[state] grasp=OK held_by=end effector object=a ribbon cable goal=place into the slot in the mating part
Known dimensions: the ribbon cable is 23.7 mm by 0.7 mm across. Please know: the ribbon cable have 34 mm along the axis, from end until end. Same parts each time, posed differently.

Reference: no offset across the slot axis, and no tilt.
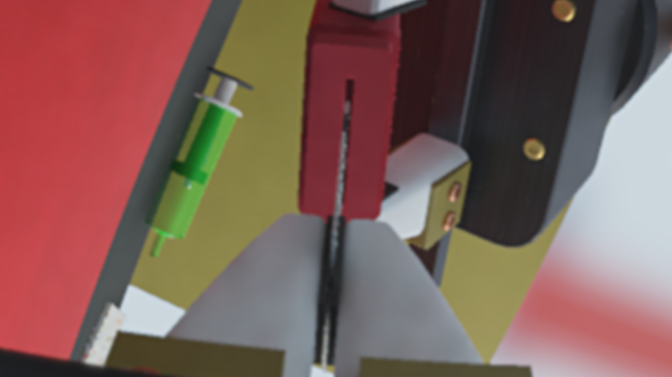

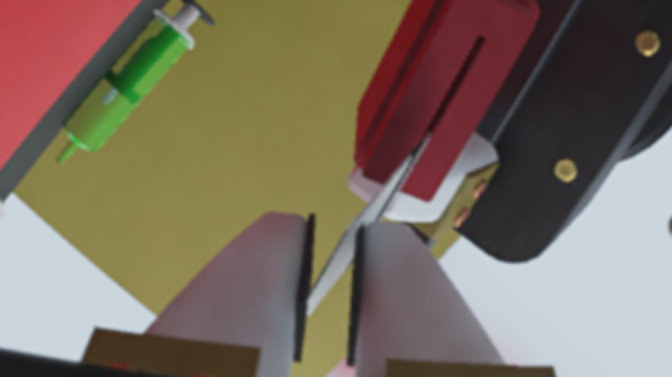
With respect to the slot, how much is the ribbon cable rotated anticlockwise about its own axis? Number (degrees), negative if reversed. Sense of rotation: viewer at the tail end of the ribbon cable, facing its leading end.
-0.6

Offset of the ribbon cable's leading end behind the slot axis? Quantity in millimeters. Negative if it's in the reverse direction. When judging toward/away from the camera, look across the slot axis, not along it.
14.2

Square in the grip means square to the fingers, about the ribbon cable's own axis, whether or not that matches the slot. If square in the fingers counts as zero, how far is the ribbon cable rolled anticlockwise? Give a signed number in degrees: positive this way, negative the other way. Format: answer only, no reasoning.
-21.5

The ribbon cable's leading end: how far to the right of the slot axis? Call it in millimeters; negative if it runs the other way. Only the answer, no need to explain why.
-8.8
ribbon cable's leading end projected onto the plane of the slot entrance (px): (396, 184)
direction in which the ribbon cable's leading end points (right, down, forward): [0.35, -0.29, 0.89]
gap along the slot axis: 1.6 mm

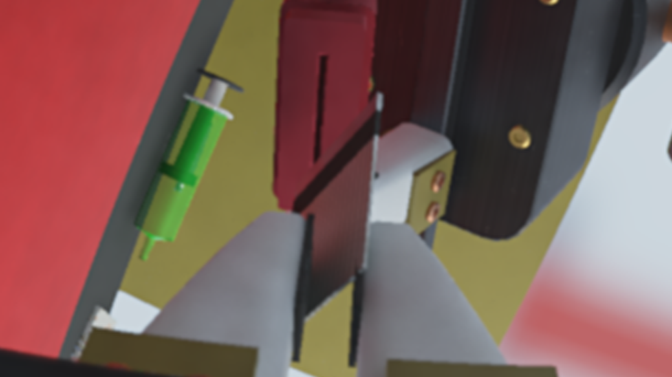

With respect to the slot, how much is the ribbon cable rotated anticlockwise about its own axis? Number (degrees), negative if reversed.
-30.3

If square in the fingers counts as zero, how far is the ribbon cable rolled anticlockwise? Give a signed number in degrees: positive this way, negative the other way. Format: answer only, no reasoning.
-30.1

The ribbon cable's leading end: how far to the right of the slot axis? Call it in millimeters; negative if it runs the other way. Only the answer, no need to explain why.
3.5
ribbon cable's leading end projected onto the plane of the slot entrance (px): (339, 125)
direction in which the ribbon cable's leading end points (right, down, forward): [0.06, -0.60, 0.80]
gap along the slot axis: 5.9 mm

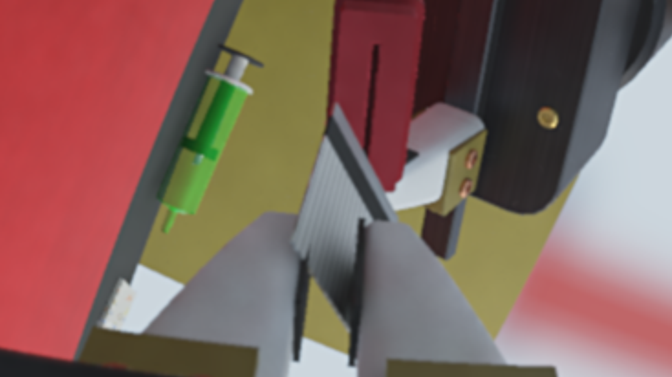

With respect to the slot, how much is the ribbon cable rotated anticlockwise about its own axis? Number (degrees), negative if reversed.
29.8

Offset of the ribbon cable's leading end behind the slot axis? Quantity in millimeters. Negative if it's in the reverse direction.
2.2

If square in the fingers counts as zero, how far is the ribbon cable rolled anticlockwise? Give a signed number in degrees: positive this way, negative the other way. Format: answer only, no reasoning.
29.9

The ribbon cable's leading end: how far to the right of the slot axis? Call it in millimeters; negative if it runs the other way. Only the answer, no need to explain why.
-0.1
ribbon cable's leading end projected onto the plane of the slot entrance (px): (368, 117)
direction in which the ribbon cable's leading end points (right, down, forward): [0.11, -0.47, 0.88]
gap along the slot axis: 15.4 mm

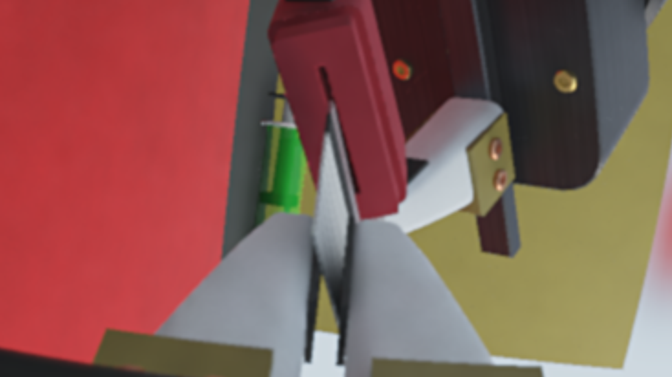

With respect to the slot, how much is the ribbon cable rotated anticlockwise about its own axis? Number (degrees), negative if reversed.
-3.0

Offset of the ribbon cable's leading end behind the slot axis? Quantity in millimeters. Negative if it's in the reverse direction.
4.1

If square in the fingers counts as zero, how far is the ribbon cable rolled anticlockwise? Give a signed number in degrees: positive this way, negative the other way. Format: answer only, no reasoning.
15.0

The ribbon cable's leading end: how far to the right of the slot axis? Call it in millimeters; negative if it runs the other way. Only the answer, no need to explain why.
1.4
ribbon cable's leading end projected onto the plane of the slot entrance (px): (345, 155)
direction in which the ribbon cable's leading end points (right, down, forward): [0.01, -0.45, 0.89]
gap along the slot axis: 3.2 mm

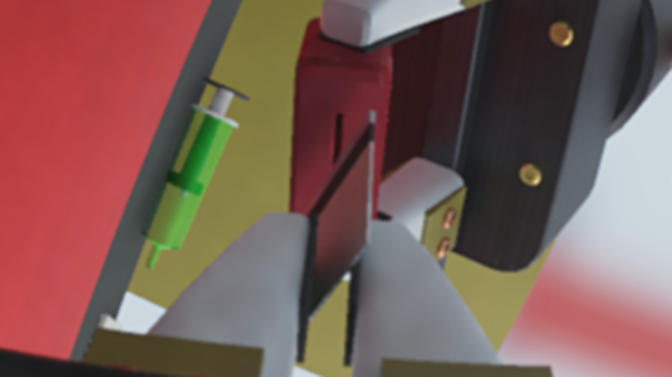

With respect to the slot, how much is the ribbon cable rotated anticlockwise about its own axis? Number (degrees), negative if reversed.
-25.7

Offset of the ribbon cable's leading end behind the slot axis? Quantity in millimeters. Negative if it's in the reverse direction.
-3.6

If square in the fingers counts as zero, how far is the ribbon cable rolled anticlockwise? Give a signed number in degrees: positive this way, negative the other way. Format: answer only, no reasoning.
-25.7
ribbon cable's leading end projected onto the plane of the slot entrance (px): (336, 159)
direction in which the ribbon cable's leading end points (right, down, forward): [0.02, -0.43, 0.90]
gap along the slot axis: 2.4 mm
